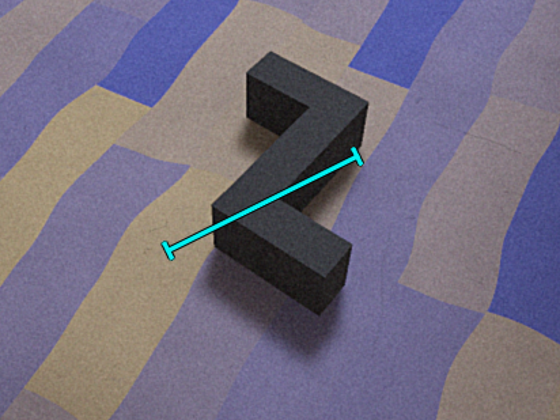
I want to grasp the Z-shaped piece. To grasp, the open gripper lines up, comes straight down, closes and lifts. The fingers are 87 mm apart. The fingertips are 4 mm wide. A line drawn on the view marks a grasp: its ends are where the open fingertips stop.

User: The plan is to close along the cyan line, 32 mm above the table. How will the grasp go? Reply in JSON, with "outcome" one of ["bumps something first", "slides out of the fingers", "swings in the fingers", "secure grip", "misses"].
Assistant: {"outcome": "misses"}
